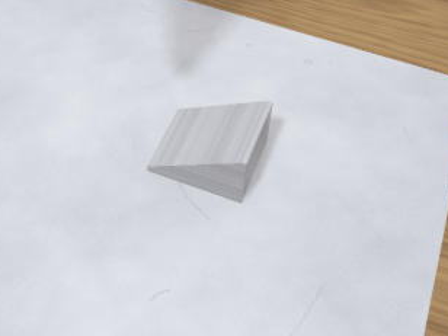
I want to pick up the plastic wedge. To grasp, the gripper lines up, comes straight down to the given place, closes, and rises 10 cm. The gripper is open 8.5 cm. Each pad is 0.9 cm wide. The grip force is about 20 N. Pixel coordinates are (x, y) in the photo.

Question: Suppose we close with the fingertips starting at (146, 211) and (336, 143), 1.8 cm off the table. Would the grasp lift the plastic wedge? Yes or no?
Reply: No
